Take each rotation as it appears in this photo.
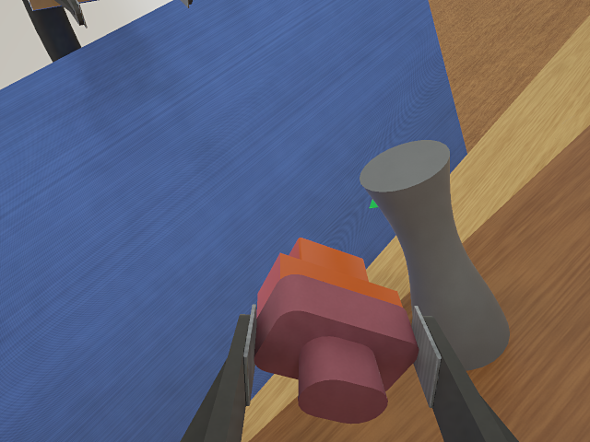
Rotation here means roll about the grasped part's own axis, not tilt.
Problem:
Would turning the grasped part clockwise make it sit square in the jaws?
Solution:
no
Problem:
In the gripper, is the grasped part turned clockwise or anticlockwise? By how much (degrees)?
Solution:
24.1° clockwise
